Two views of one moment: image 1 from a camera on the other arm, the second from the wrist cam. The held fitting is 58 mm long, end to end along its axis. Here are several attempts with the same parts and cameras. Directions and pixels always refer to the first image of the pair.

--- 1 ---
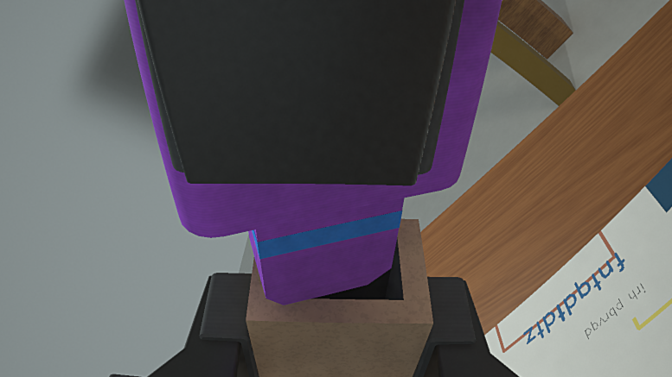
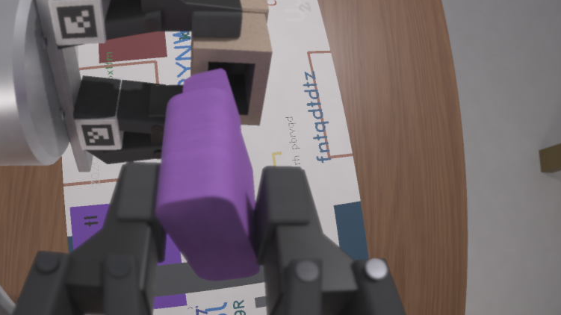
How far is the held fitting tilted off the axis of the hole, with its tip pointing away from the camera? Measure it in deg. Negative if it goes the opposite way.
0
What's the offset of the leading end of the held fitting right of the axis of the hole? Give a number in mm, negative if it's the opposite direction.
-4

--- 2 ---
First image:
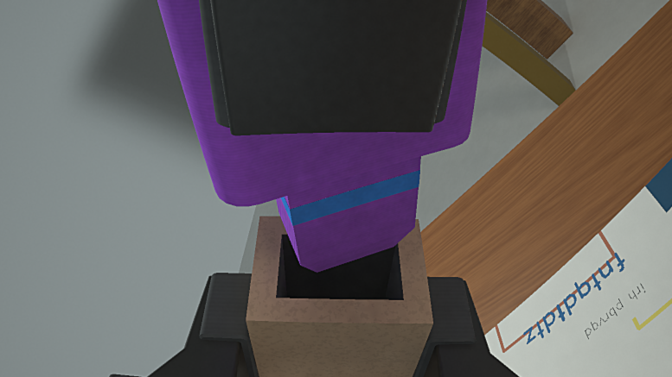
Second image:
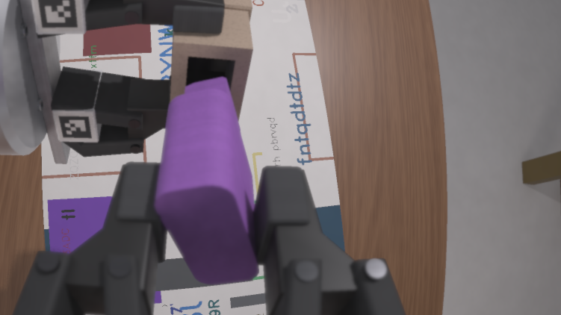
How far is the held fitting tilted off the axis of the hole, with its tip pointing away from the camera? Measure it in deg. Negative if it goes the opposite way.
1
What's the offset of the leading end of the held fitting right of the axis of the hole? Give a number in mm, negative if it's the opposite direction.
1
